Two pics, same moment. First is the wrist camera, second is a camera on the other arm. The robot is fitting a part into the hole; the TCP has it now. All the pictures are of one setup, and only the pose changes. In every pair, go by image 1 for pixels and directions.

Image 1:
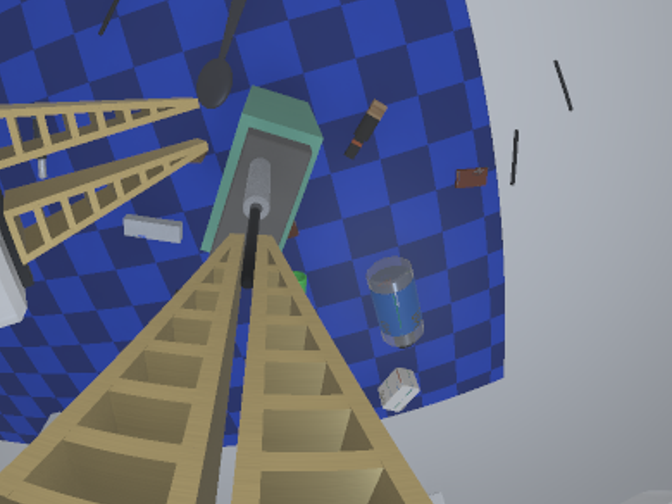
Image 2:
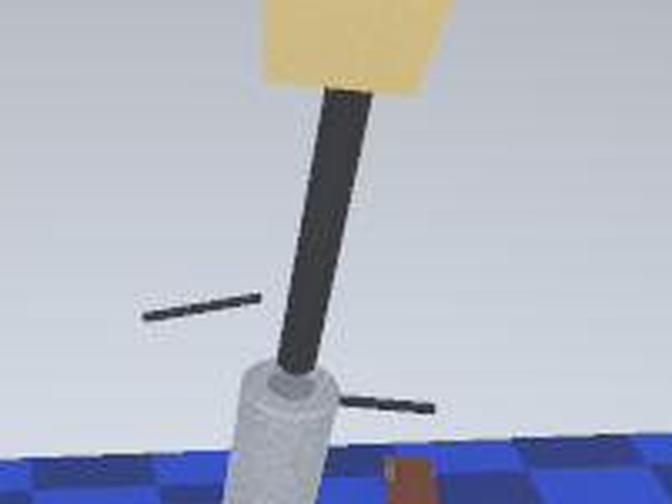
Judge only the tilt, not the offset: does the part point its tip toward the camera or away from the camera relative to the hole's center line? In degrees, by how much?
0 degrees
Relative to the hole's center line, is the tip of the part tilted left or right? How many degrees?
0 degrees
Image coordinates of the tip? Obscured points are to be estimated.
(255, 211)

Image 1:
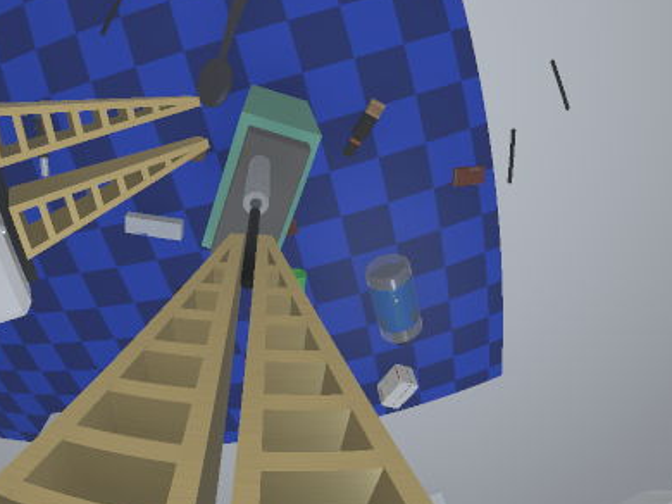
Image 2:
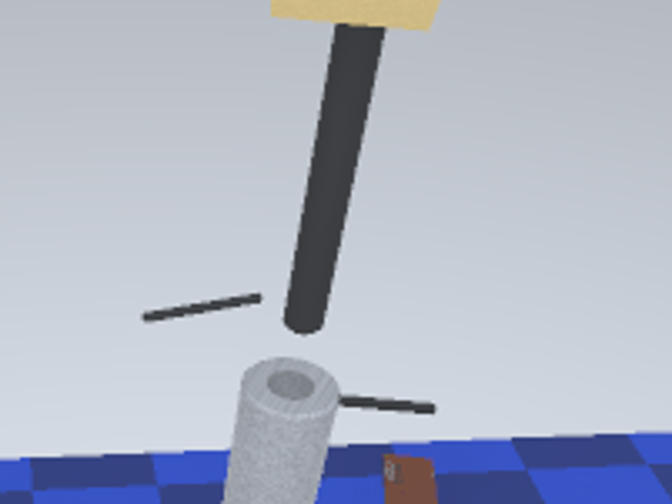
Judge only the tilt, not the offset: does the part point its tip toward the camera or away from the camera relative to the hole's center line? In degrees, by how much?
0 degrees
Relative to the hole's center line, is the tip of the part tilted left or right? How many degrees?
0 degrees
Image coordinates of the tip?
(255, 211)
